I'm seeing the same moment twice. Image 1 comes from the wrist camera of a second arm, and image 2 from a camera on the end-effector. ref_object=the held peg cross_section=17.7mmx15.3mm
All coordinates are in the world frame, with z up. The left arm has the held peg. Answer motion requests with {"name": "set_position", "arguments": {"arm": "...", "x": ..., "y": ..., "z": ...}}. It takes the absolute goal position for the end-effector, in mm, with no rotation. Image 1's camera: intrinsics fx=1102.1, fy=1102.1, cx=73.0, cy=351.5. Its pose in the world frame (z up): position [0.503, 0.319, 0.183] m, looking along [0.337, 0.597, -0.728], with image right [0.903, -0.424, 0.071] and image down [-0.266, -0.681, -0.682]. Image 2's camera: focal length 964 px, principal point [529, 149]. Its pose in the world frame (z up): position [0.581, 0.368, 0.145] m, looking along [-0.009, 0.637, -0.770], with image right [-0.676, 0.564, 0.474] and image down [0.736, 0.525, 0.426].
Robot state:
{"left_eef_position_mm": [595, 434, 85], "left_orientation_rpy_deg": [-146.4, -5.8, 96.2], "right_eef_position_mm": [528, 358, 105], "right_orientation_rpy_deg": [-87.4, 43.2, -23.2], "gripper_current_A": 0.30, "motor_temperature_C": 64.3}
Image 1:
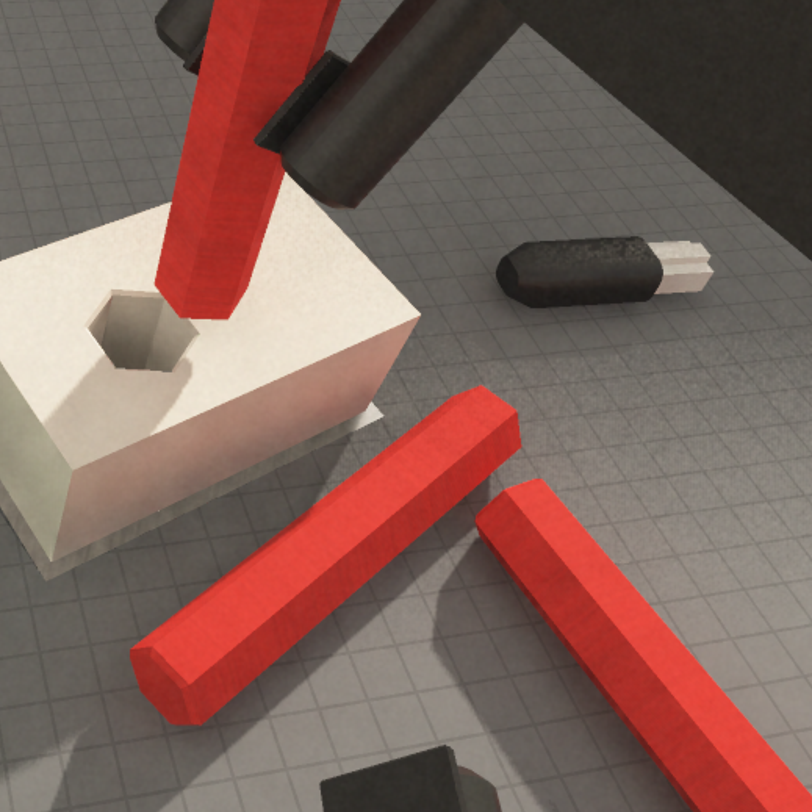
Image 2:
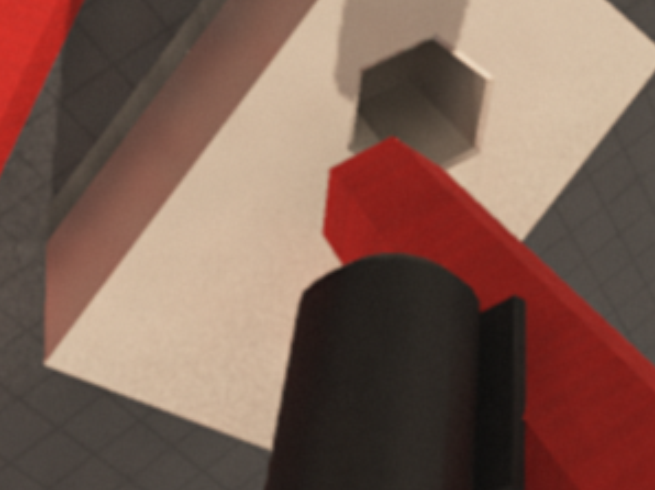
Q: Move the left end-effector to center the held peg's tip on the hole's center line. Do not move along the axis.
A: {"name": "set_position", "arguments": {"arm": "left", "x": 584, "y": 433, "z": 85}}
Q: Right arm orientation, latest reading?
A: [-87.4, 43.2, -23.2]
